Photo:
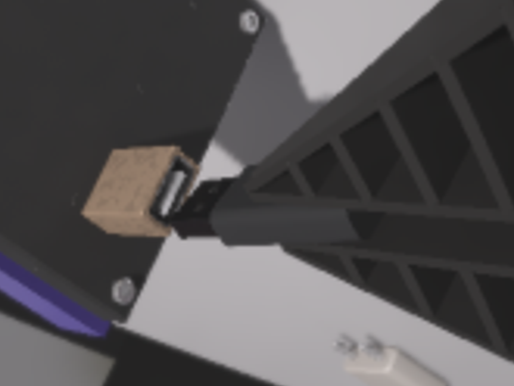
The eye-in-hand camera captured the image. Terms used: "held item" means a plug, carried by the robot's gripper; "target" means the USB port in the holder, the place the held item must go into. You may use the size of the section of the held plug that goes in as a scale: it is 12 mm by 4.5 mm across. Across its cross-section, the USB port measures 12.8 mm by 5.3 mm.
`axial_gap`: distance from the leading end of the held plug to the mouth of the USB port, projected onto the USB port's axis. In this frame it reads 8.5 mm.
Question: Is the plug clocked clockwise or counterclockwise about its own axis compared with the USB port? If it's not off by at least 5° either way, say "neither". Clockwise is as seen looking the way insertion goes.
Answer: Clockwise

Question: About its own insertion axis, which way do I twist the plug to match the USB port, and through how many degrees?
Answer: Counterclockwise, through 18 degrees.

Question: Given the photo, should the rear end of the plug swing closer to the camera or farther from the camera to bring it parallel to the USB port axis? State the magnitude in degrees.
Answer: Closer, 2°

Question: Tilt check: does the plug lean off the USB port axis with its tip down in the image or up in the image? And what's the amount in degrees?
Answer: Down, 4°

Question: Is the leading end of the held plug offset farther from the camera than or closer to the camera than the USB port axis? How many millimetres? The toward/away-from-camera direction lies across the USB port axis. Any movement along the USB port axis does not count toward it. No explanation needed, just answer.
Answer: Closer, 3 mm

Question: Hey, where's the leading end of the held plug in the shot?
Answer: [191, 209]

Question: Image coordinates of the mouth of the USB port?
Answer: [172, 191]

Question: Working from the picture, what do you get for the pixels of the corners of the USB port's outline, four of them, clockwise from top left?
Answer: [176, 156], [194, 170], [168, 226], [150, 212]

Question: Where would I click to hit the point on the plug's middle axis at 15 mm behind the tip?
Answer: [250, 204]

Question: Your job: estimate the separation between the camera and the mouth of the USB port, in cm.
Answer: 18.0 cm

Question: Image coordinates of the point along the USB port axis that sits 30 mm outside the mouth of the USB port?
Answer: [285, 190]

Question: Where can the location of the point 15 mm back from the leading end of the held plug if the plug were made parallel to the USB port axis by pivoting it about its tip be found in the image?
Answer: [247, 210]

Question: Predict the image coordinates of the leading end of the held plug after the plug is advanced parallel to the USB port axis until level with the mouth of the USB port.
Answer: [162, 208]

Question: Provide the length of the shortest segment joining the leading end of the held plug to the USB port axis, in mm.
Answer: 4 mm
